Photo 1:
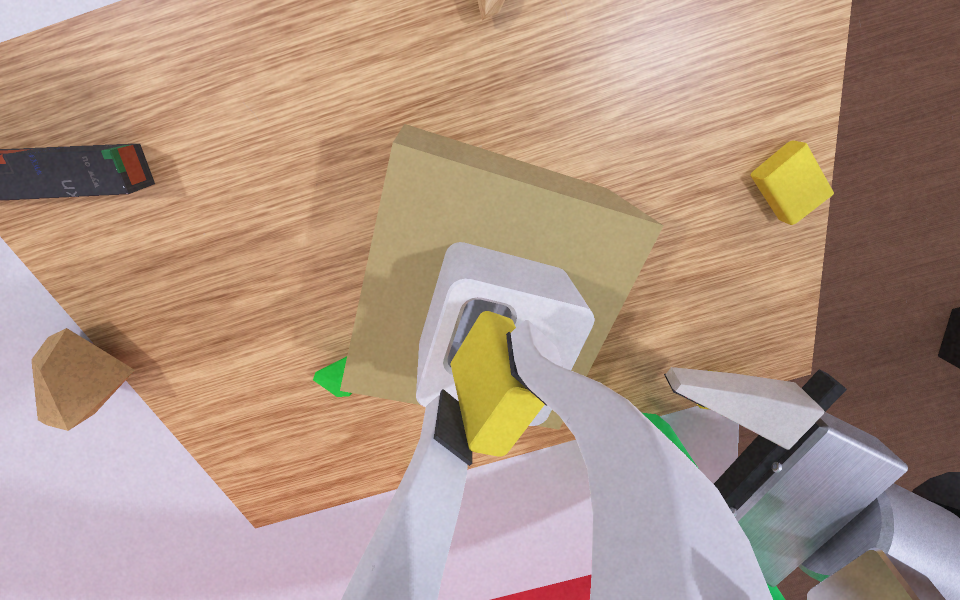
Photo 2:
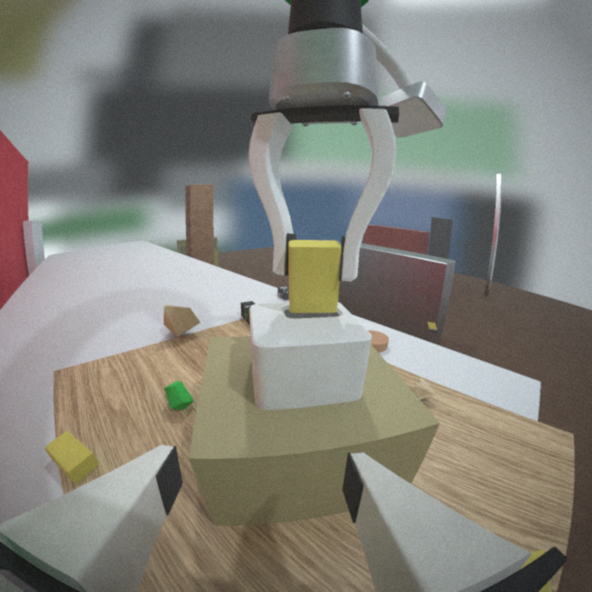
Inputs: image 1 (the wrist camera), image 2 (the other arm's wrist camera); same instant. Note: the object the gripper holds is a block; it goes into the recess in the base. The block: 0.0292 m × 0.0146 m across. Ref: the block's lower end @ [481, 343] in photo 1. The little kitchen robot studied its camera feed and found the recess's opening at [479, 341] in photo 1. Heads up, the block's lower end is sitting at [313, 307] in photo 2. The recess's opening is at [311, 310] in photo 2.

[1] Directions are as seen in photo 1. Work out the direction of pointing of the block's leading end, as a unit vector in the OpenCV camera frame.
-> [-0.20, -0.54, 0.82]
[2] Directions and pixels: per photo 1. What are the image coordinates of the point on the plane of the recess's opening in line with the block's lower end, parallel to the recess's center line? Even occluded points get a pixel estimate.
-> [480, 340]
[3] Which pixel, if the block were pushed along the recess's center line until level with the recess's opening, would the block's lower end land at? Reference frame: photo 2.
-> [312, 311]
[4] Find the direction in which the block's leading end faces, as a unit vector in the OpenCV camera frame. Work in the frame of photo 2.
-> [0.01, 0.90, 0.43]
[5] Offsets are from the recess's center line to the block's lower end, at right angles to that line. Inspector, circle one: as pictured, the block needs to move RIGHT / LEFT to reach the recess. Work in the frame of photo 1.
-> Left
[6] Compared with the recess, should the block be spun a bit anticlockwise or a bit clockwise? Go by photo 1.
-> anticlockwise
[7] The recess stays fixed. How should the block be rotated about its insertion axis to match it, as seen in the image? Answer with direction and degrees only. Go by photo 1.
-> counterclockwise 10 degrees
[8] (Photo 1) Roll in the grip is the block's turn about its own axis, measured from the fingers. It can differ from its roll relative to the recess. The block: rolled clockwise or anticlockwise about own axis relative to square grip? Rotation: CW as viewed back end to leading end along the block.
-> Anticlockwise
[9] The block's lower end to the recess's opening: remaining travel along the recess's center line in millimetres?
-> 2.3 mm
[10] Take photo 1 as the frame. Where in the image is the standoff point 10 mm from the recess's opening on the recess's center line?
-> [481, 355]
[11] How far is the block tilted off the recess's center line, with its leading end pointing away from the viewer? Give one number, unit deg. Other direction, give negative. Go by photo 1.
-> -6
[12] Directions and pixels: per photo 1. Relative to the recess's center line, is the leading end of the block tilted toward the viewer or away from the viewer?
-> Toward
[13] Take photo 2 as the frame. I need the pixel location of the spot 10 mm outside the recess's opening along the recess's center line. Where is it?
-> [312, 295]
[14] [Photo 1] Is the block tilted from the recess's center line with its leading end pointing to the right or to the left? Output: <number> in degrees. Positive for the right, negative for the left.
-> -6
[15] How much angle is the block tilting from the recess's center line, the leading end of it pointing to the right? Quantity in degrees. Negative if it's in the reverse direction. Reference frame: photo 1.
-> -6
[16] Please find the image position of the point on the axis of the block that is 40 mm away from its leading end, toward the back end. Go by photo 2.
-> [314, 244]
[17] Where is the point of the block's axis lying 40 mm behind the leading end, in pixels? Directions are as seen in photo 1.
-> [507, 422]
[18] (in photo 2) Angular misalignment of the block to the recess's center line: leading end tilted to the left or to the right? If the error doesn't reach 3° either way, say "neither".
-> neither
